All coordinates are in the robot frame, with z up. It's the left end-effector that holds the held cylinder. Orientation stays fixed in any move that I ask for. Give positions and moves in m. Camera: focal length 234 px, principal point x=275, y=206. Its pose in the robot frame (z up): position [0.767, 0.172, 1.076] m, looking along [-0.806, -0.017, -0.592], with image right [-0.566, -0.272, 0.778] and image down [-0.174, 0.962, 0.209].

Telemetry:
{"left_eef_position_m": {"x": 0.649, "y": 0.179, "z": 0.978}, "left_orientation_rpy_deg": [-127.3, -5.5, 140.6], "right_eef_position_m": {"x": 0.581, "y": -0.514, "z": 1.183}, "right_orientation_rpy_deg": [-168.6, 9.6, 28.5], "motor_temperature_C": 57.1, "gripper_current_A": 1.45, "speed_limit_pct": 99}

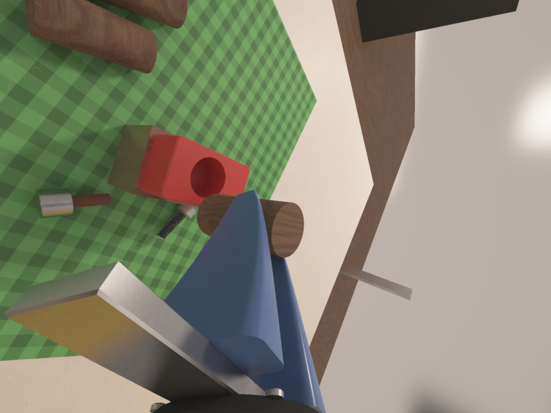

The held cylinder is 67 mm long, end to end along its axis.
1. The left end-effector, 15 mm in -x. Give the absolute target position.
{"x": 0.634, "y": 0.179, "z": 0.978}
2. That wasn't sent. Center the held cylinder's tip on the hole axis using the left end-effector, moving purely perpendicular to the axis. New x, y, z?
{"x": 0.651, "y": 0.154, "z": 0.978}
